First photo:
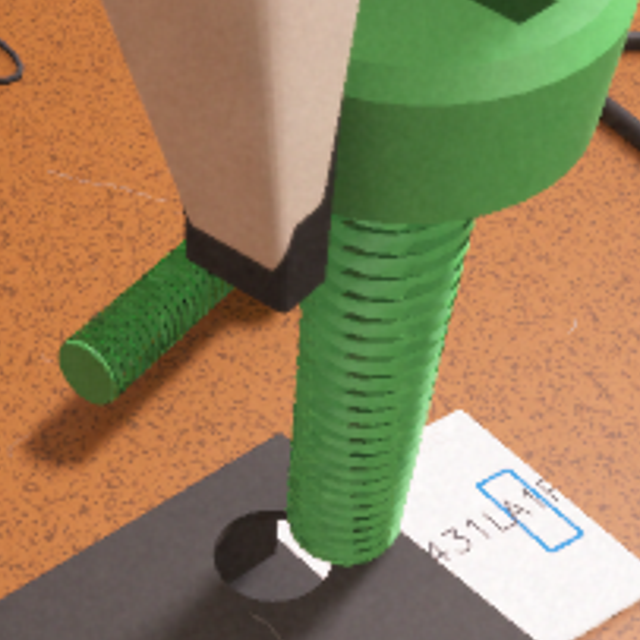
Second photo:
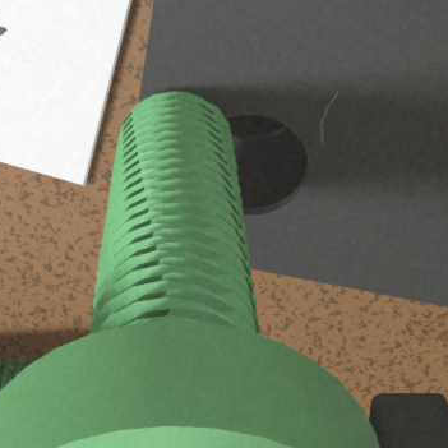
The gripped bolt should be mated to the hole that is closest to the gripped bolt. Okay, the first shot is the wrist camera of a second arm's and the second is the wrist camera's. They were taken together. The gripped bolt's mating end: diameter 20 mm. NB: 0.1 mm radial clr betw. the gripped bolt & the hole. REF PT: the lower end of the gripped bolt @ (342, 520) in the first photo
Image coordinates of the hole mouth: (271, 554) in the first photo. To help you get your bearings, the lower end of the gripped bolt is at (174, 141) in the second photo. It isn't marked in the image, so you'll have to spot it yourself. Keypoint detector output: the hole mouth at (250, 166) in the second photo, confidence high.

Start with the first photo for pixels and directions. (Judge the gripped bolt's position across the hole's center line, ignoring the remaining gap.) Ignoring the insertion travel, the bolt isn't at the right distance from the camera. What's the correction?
Bring it closer to the camera.
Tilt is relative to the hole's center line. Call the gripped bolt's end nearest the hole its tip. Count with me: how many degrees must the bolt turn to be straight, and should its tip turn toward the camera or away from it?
6.6 degrees, toward the camera.
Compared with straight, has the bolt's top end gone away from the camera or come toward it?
Toward
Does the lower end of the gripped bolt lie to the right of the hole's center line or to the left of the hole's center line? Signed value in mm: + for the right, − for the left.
+11.3
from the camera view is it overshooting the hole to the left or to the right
to the right
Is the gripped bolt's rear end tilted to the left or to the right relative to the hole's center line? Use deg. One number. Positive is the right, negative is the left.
-0.7
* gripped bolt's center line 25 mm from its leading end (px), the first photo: (356, 426)
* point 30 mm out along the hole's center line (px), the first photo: (281, 425)
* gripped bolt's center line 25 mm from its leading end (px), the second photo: (174, 212)
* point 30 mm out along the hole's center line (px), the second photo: (245, 267)
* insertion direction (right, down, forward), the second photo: [0.10, -0.46, 0.88]
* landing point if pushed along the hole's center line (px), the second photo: (175, 138)
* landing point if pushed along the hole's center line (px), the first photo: (341, 524)
